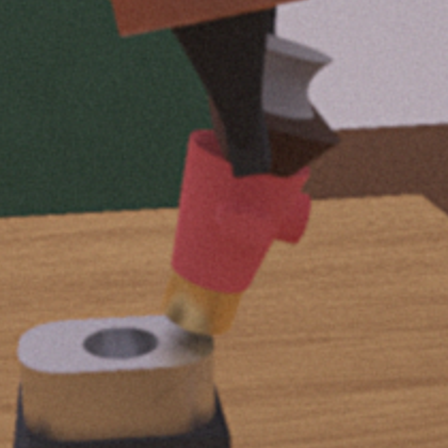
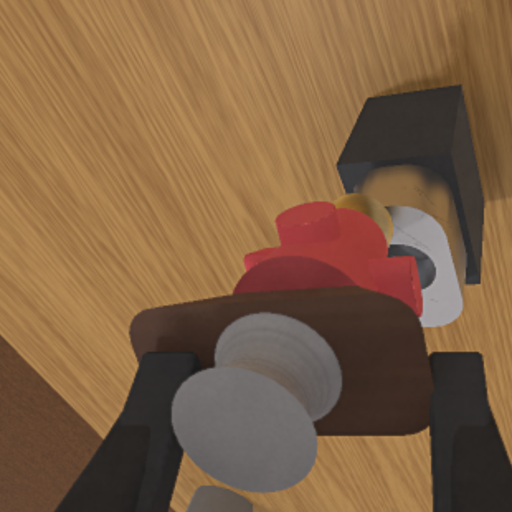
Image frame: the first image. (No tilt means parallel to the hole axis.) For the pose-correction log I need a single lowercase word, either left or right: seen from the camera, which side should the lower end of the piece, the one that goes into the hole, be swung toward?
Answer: right

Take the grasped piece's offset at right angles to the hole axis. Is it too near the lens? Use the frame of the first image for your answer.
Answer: No

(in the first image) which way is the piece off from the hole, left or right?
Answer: right

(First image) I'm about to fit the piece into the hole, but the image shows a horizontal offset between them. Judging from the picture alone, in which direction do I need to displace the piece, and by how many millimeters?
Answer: Left, 19.3 mm.

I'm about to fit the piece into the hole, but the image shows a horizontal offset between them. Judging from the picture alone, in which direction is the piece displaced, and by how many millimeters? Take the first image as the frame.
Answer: Right, 19.3 mm.

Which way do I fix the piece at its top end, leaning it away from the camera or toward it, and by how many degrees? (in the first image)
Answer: Away from the camera, 3°

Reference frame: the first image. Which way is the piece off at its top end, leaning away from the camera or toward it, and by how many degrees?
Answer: Toward the camera, 3°
